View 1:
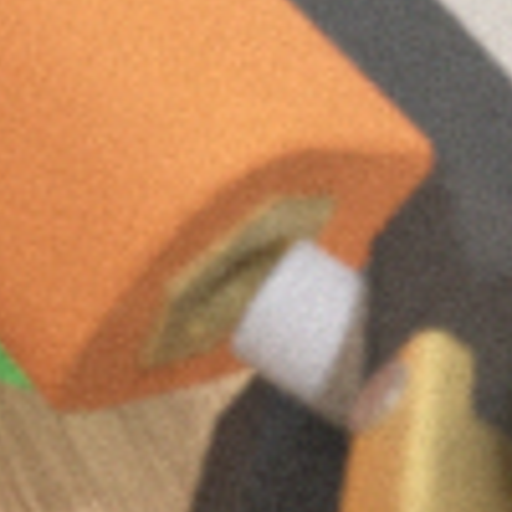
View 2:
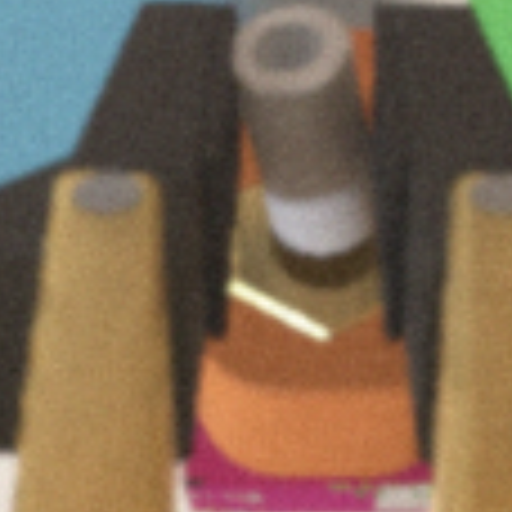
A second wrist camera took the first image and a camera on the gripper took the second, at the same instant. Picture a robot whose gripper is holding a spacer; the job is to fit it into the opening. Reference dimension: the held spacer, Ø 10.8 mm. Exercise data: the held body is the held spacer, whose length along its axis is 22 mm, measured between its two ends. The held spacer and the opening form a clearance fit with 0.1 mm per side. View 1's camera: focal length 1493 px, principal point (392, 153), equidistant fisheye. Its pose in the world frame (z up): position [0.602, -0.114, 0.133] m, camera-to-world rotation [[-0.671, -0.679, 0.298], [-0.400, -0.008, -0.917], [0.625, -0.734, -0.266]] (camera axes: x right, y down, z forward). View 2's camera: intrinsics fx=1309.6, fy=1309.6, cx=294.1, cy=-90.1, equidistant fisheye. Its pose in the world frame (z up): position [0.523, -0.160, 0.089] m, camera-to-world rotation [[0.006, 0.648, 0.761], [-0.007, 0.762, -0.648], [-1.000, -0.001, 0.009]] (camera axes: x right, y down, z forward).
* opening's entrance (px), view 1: (242, 285)
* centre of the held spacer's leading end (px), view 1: (269, 298)
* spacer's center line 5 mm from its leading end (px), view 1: (321, 333)
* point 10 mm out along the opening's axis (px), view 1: (326, 377)
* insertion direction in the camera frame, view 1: [-0.67, -0.68, 0.30]
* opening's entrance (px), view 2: (325, 239)
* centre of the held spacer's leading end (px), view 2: (326, 208)
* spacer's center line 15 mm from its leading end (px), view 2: (301, 101)
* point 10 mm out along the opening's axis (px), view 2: (327, 190)
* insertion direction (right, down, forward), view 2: [0.01, 0.65, 0.76]
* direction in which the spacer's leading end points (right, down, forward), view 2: [0.17, 0.79, 0.59]
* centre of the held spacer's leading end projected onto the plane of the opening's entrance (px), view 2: (326, 216)
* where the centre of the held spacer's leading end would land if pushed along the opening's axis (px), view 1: (256, 284)
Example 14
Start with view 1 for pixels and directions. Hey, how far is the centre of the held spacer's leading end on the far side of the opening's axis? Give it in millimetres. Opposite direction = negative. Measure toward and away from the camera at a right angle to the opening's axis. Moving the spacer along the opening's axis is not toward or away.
2.3
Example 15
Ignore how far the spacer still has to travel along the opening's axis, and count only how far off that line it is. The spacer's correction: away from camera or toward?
Toward the camera.
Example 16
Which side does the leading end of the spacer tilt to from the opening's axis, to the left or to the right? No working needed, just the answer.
left
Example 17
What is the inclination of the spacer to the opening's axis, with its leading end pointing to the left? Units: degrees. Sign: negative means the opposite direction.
14
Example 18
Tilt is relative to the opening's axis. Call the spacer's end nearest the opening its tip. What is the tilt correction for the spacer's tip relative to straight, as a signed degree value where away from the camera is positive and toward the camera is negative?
+8°
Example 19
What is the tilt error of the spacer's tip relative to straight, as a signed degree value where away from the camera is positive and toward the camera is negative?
-8°
